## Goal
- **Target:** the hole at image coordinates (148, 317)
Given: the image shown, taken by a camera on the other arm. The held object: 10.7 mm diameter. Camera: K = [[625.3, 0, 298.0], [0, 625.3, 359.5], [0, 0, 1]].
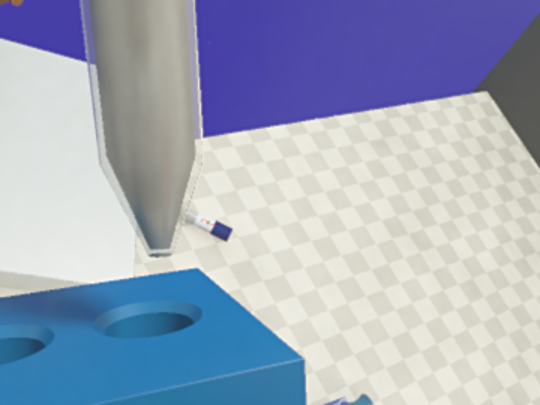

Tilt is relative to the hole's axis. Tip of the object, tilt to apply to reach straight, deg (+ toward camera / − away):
-2°
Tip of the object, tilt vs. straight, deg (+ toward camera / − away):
2°
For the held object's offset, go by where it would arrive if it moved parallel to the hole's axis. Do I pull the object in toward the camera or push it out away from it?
Push it out away from the camera, 8 mm.
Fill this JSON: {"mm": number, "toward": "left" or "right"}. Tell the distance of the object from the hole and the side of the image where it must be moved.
{"mm": 2, "toward": "left"}
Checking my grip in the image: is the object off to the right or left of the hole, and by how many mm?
Right, 2 mm
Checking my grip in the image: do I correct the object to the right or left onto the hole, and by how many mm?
Left, 2 mm
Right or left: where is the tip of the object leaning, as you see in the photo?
left
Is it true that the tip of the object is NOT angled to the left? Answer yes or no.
no
